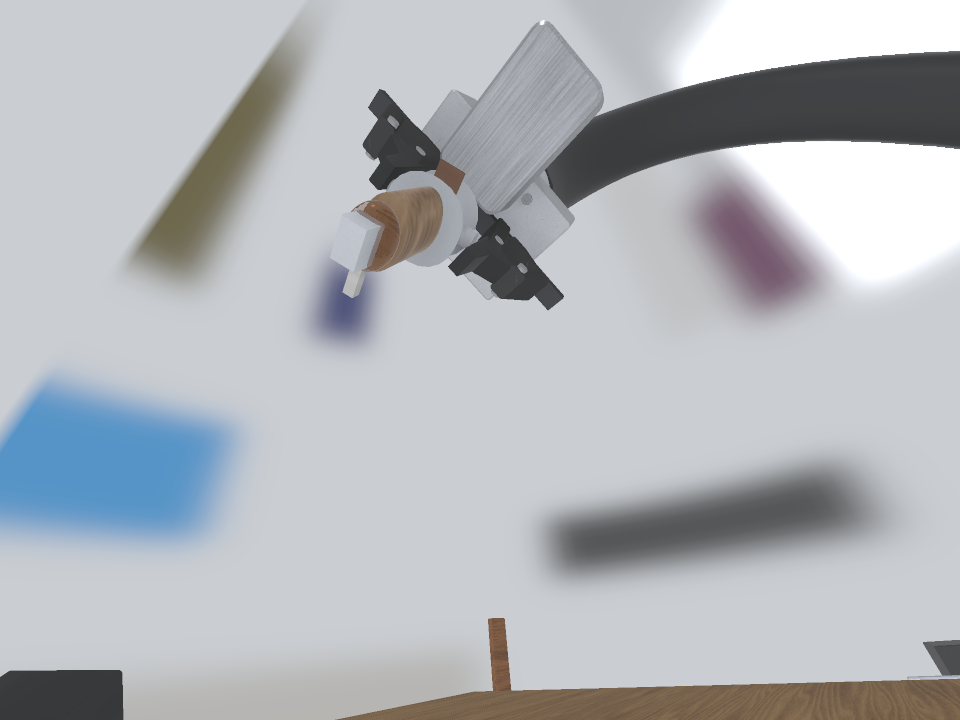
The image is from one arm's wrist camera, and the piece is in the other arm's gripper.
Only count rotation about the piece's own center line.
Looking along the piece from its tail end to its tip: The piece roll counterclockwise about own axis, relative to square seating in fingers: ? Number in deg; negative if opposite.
-17
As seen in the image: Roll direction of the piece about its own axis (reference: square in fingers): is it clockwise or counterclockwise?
counterclockwise
